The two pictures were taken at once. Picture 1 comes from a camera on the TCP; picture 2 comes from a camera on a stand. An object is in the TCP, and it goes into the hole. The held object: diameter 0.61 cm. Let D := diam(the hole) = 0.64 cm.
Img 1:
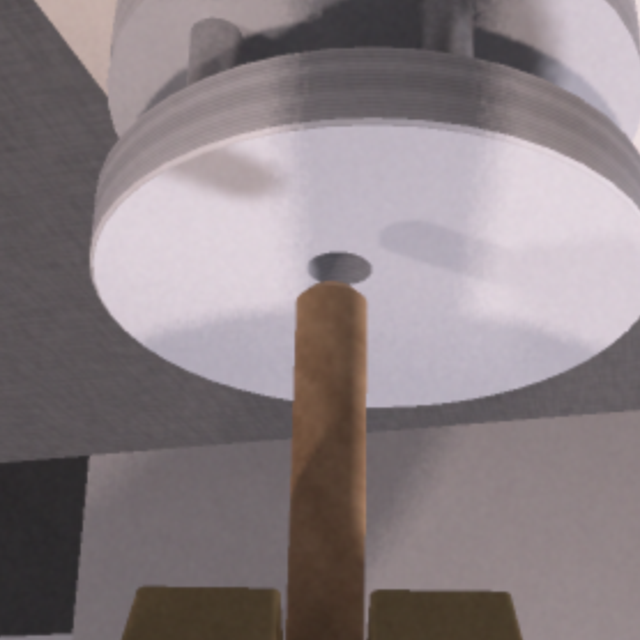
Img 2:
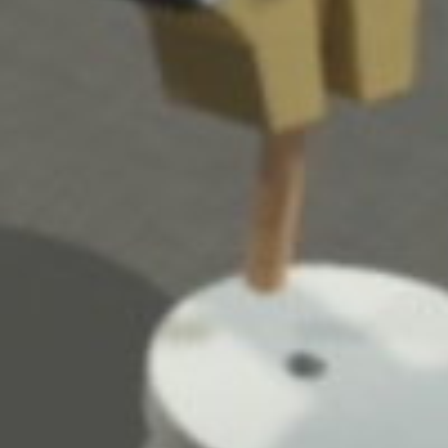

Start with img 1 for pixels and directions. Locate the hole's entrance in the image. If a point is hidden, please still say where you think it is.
(339, 269)
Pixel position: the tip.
(332, 293)
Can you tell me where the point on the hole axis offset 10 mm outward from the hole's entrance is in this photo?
(337, 363)
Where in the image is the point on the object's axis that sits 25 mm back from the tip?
(326, 575)
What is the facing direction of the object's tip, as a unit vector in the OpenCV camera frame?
[0.00, -0.95, 0.33]
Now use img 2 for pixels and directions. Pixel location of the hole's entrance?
(304, 365)
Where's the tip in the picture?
(263, 286)
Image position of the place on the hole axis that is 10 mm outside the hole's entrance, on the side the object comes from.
(312, 307)
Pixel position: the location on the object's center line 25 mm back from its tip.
(283, 138)
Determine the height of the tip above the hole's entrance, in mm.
8.0 mm
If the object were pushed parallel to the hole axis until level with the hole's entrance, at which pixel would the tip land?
(257, 332)
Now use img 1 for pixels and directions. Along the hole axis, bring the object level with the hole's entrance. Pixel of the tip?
(333, 213)
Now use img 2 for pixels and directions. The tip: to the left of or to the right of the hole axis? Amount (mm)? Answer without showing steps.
Left, 7.2 mm
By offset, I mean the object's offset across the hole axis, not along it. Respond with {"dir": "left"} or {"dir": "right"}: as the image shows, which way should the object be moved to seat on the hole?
{"dir": "right"}
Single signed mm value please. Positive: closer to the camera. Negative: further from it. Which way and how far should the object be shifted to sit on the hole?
6.5
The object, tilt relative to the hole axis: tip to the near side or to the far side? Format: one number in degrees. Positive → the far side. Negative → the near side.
0
